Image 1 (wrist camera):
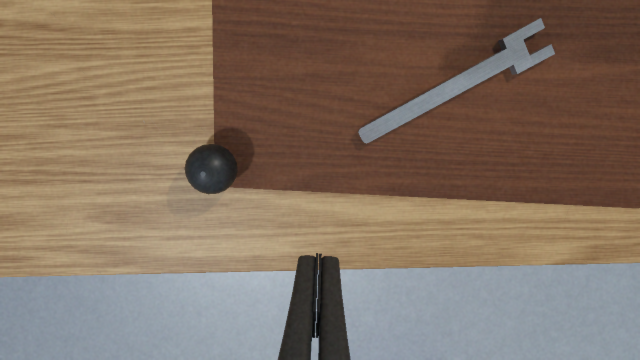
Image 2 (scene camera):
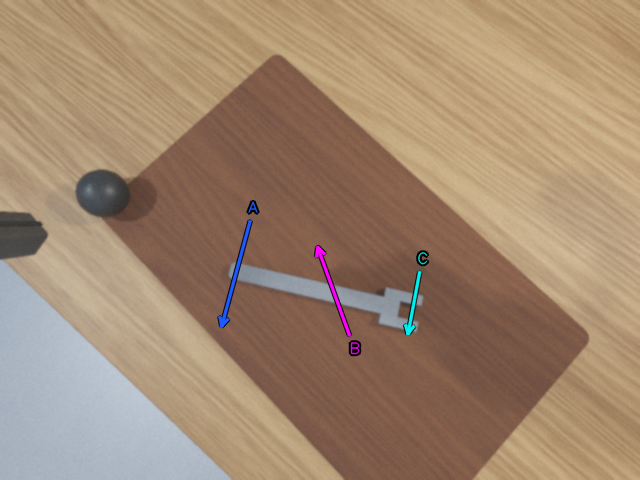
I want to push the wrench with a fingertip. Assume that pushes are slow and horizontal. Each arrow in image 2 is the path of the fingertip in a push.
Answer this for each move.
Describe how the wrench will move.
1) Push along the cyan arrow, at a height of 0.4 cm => It slides, and turns clockwise by about 20° (seen from above).
